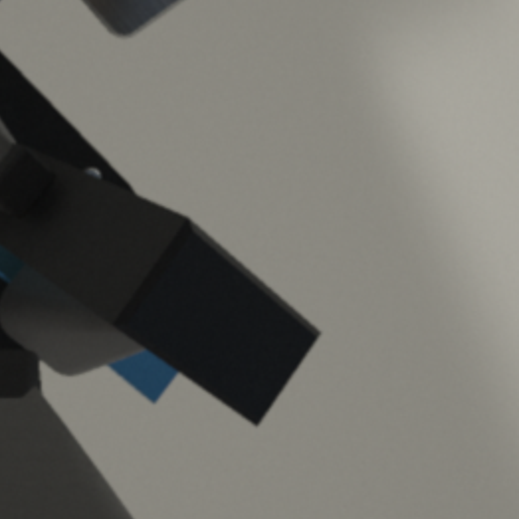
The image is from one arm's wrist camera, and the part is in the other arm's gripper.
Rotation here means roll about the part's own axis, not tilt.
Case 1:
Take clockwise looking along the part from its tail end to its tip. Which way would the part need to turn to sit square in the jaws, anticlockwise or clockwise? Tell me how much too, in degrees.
anticlockwise, 5.2 degrees

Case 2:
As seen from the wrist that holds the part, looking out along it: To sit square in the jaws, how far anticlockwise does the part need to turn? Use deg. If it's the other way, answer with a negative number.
5.2

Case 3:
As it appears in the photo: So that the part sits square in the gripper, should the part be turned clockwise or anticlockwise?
clockwise

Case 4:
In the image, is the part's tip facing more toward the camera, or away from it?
toward
